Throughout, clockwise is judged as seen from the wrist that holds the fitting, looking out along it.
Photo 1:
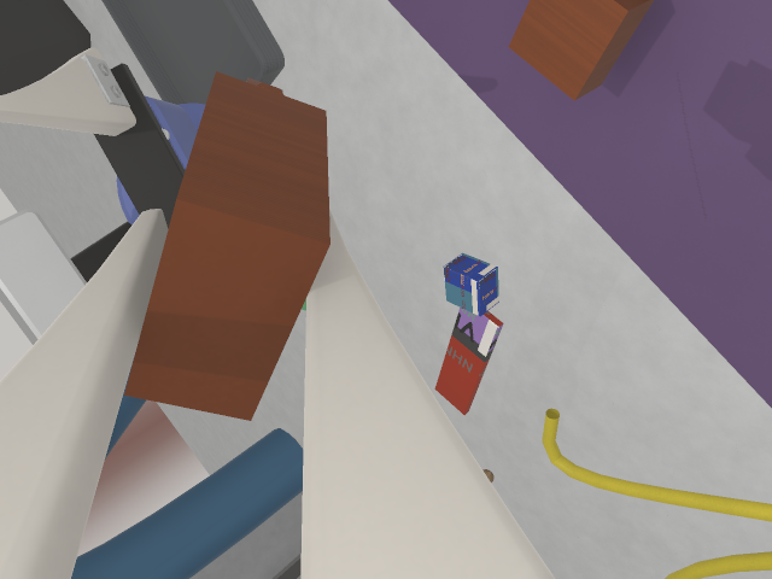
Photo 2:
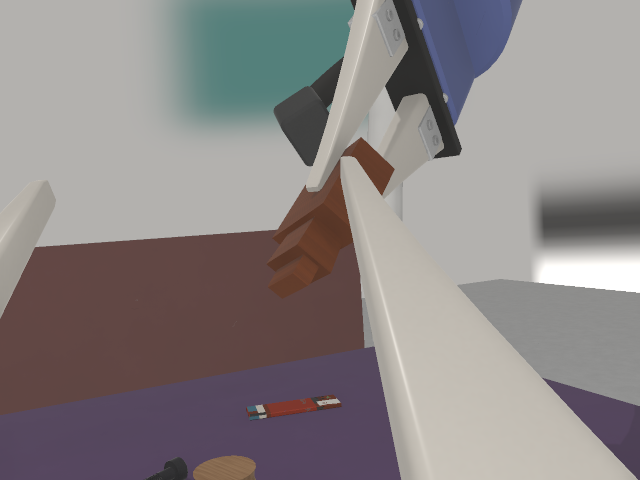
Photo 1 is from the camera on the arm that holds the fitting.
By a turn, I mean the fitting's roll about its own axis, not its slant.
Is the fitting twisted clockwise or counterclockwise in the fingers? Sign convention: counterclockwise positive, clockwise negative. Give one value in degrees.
-25
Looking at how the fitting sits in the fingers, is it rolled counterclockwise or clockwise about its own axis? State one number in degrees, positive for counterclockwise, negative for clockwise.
-25
